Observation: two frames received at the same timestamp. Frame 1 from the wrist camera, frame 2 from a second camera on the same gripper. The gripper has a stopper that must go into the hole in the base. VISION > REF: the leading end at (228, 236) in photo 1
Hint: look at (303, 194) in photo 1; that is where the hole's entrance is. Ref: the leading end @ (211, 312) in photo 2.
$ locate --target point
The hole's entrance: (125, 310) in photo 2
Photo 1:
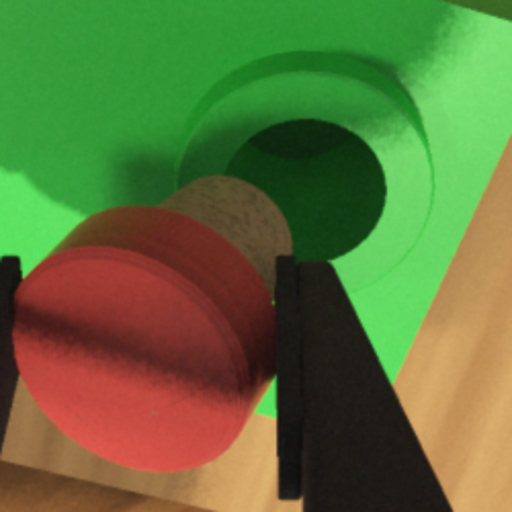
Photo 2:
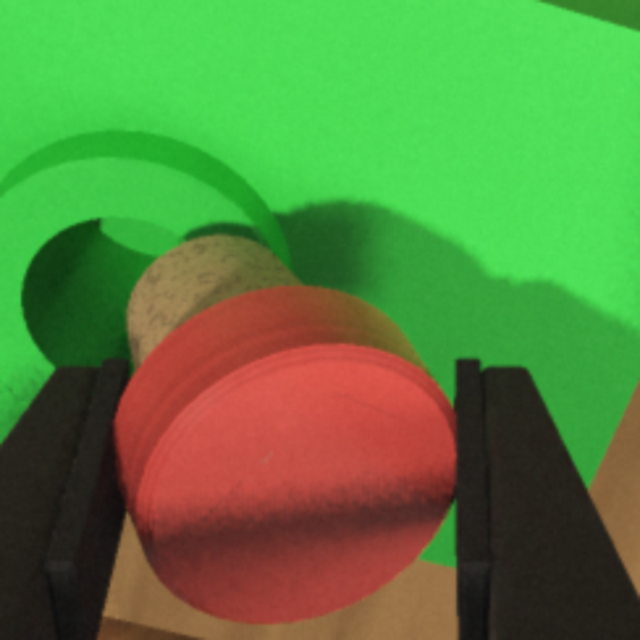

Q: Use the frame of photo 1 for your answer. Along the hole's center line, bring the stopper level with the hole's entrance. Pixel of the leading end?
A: (229, 215)
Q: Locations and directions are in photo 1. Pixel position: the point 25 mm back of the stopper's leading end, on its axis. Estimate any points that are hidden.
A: (141, 345)
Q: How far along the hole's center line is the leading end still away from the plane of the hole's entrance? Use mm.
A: 5 mm
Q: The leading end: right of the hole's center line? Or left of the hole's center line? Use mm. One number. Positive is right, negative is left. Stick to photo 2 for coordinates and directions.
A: 8
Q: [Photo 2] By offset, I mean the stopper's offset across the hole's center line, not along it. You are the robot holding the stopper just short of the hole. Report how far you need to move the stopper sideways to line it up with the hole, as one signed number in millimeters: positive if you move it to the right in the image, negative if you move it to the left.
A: -8 mm
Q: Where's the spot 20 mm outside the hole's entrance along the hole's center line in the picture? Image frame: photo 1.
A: (309, 283)
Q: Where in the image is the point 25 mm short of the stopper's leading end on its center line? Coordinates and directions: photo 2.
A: (290, 464)
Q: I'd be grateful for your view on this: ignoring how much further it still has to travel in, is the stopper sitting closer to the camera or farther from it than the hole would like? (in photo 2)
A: closer
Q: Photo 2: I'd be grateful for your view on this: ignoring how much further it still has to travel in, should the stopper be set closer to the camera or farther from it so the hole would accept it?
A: farther
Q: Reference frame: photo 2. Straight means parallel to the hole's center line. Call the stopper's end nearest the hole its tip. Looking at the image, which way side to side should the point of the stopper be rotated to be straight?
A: Right
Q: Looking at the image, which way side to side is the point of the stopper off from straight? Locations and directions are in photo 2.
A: Left
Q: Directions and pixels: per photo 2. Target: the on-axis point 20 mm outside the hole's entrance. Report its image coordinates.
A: (93, 428)
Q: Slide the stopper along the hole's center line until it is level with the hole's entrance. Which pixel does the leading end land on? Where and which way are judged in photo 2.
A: (216, 284)
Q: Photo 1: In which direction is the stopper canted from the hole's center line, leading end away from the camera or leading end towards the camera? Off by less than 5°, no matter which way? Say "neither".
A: neither
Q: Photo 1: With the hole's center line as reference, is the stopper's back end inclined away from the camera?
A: No
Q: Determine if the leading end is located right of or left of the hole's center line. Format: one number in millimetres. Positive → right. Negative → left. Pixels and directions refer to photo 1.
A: -9
